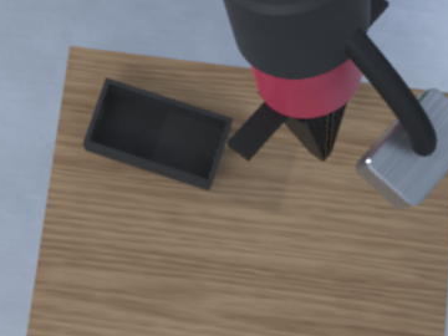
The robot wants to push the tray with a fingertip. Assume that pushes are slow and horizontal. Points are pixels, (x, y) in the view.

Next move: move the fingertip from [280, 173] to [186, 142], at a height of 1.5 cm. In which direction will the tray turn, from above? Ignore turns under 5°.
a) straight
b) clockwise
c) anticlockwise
a
